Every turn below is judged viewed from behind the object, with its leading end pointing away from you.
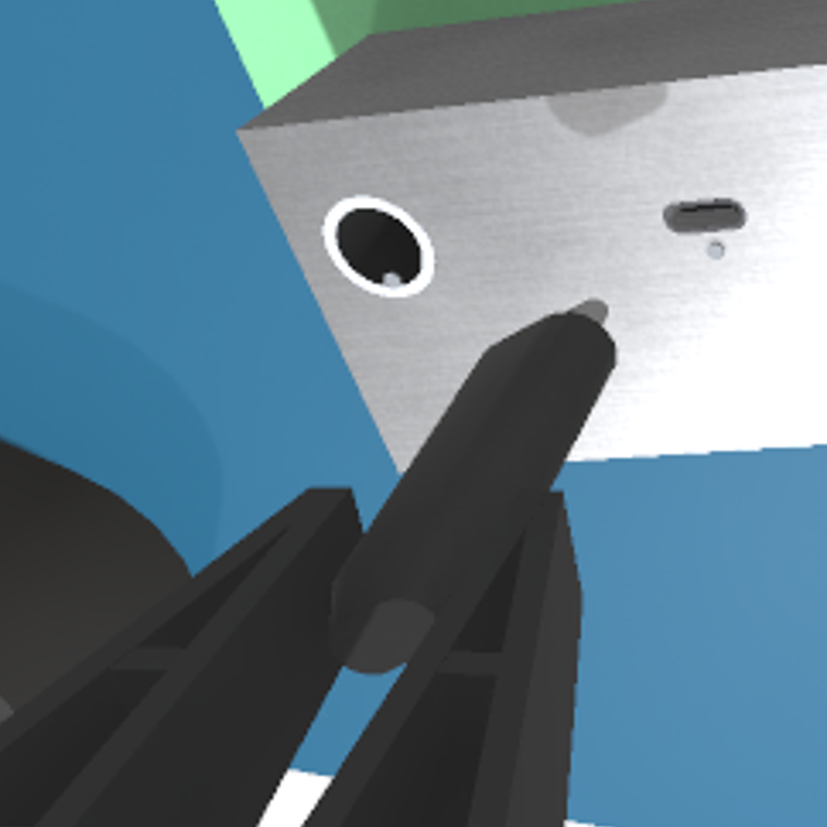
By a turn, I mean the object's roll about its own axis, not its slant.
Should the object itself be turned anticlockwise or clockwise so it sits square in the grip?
Clockwise
